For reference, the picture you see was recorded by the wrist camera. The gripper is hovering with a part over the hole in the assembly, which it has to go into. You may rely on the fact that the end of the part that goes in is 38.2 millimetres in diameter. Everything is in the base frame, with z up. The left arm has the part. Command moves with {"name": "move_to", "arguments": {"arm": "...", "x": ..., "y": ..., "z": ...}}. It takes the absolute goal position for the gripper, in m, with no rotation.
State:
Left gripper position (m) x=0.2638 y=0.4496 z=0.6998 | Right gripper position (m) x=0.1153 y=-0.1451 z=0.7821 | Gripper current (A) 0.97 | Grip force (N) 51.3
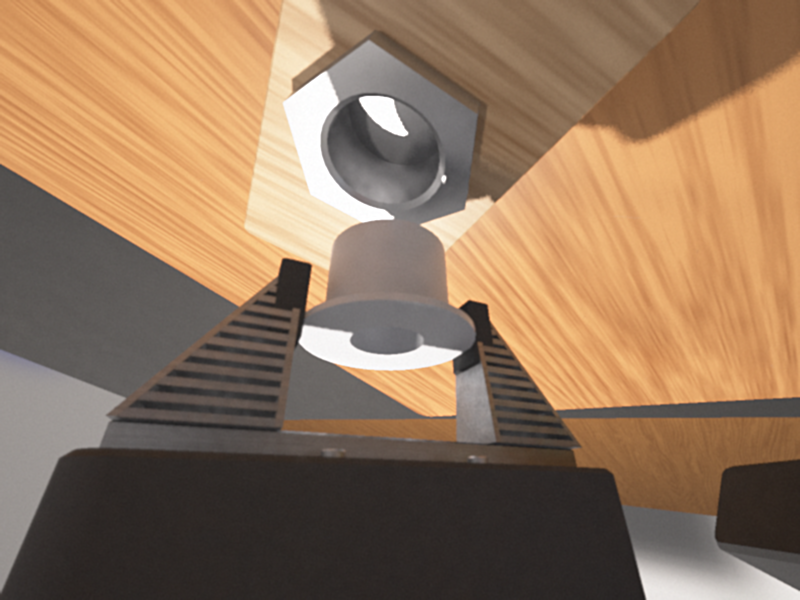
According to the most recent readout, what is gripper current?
0.97 A
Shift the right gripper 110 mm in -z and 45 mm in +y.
{"name": "move_to", "arguments": {"arm": "right", "x": 0.1153, "y": -0.1001, "z": 0.6721}}
